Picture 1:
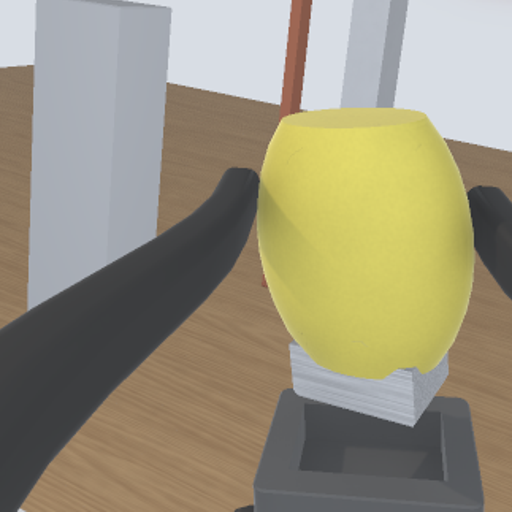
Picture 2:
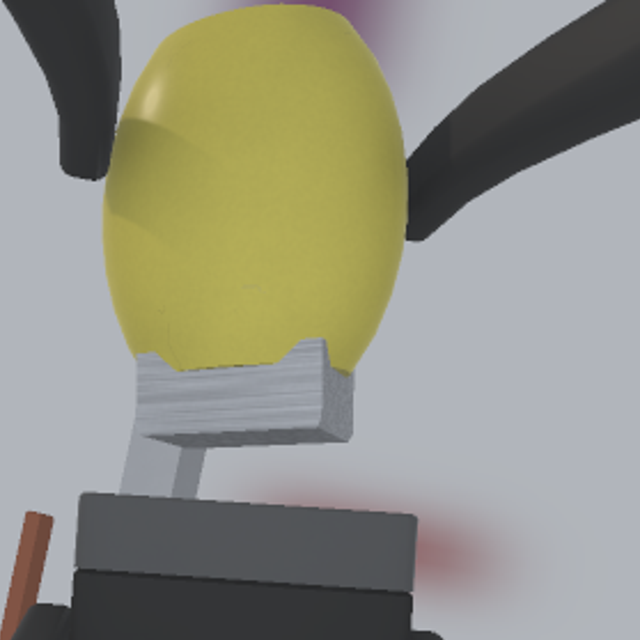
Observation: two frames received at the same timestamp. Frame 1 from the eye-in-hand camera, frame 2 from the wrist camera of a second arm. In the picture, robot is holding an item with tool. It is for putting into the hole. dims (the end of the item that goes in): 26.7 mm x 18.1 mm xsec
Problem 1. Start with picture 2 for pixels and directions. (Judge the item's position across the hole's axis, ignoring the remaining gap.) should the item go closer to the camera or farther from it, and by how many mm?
closer to the camera, 2 mm
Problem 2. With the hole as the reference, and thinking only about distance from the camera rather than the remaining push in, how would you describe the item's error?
Further from the camera than the target
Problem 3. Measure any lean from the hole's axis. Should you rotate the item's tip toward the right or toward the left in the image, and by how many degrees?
Toward the left, 3°
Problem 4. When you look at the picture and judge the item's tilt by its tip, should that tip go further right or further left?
The tip should go further left.
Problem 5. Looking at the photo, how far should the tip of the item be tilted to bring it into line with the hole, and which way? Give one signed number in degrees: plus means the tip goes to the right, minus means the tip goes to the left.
-3°
